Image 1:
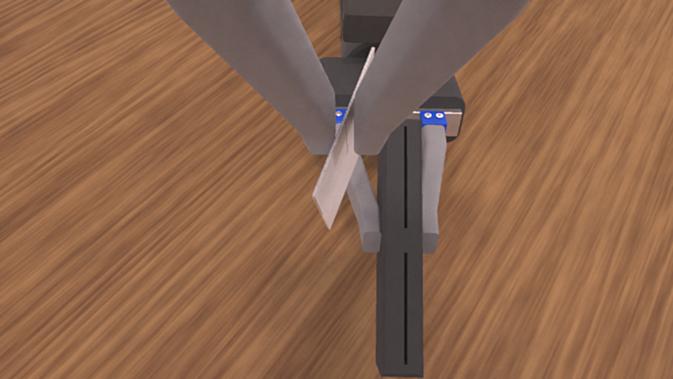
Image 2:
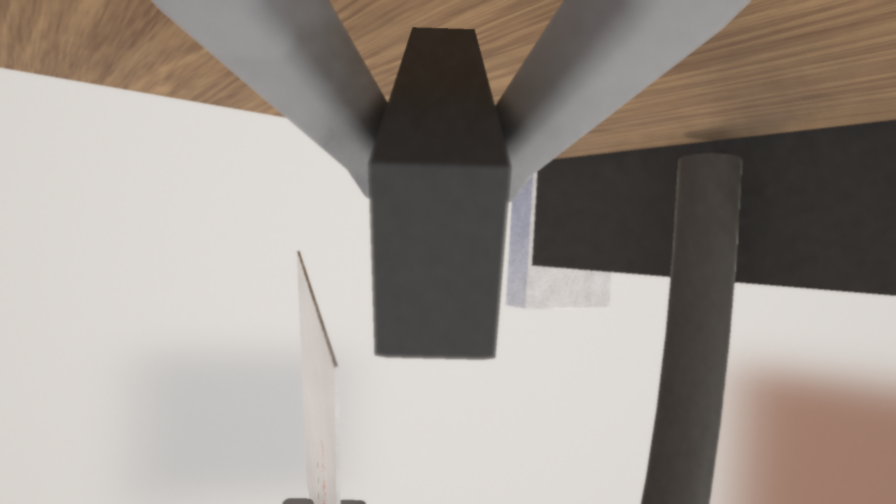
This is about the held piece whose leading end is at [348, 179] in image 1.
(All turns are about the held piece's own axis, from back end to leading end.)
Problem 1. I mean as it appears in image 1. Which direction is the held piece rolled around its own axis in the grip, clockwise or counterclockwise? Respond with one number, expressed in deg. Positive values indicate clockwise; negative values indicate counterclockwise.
+20
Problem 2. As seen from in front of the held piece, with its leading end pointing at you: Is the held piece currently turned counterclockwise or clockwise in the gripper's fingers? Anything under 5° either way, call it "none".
counterclockwise
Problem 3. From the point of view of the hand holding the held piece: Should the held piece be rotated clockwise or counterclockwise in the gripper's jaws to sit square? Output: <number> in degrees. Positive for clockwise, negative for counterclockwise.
-20
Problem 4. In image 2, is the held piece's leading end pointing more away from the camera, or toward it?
toward
